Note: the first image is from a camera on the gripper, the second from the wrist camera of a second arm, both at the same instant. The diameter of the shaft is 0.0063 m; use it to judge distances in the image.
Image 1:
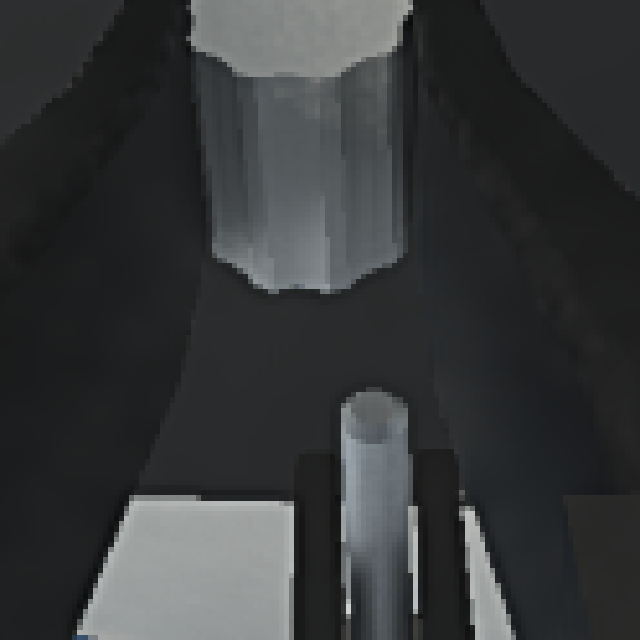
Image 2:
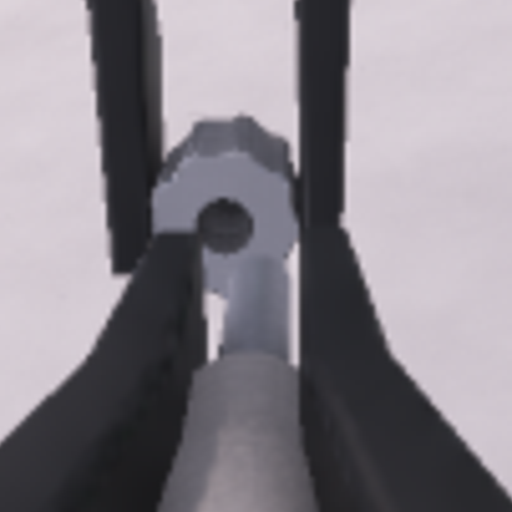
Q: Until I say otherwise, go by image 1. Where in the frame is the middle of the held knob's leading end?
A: (311, 221)
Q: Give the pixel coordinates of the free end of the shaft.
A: (373, 408)
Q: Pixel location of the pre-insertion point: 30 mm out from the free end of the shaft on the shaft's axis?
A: (363, 151)
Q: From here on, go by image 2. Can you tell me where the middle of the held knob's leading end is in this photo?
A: (224, 226)
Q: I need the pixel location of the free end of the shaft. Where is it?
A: (260, 282)
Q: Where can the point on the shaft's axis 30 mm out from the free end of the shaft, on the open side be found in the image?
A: (266, 207)
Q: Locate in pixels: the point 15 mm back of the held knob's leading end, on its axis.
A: (229, 194)
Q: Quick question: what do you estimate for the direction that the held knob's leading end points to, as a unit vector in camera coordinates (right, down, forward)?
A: [-0.01, 0.27, -0.96]
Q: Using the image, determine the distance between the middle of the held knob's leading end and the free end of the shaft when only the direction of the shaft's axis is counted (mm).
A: 22
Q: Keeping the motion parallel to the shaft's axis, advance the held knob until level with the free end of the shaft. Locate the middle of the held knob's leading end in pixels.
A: (214, 286)
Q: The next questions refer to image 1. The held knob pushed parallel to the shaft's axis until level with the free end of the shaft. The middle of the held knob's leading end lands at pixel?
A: (323, 407)
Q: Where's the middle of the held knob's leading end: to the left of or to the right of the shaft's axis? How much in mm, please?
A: 5 mm left
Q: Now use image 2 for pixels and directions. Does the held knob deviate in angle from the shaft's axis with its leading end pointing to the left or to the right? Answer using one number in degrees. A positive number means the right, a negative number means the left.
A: 0.0
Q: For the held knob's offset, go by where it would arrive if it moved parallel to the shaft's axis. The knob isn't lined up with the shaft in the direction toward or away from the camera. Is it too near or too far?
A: Too far
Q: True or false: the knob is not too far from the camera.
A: False
